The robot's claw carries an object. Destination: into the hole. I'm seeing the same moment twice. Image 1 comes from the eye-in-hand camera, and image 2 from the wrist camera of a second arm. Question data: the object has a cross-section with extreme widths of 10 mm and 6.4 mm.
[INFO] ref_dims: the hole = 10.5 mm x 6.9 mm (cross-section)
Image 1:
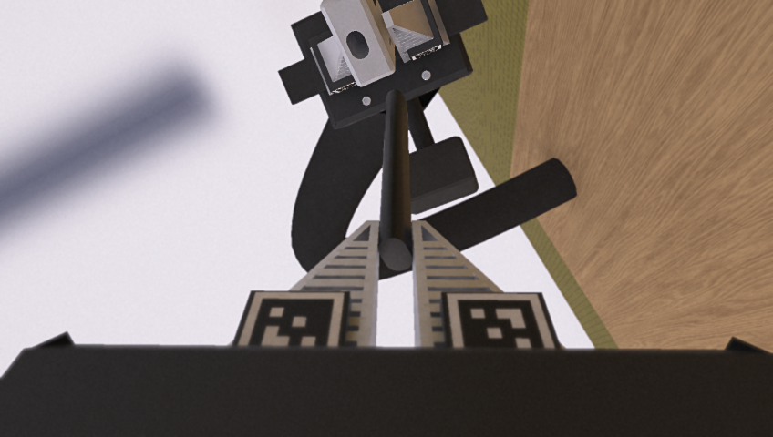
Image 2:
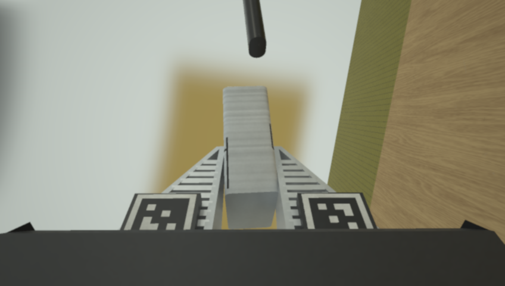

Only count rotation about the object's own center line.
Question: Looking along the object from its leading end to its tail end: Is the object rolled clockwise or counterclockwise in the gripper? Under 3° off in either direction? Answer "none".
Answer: clockwise
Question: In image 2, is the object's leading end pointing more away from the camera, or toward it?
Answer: toward
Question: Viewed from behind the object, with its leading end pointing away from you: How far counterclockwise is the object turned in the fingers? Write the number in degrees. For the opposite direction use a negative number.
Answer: 24
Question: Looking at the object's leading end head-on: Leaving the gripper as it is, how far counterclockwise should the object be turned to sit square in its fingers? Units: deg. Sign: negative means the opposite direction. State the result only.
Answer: 24
